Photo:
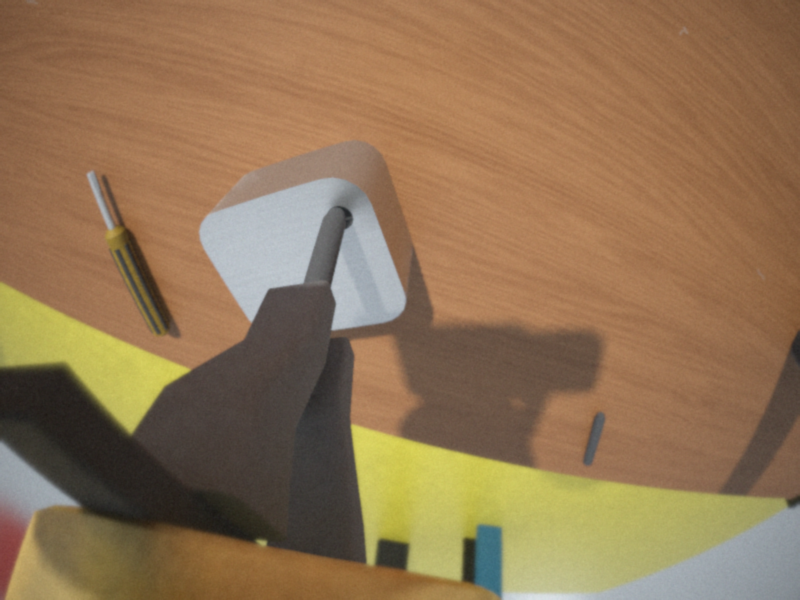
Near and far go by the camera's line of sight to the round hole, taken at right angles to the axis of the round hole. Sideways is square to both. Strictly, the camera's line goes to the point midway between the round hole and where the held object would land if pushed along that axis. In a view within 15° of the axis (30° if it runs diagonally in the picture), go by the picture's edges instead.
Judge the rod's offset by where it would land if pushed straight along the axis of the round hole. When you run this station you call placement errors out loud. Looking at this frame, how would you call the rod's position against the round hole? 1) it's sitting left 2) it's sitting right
1

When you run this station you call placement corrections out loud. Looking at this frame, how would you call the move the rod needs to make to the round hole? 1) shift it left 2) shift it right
2

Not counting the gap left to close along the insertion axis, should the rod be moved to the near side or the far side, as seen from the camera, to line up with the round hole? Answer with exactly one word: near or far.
far

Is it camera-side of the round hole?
Yes.

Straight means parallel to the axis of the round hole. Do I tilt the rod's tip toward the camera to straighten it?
No.

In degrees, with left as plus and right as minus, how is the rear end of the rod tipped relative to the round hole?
-6°
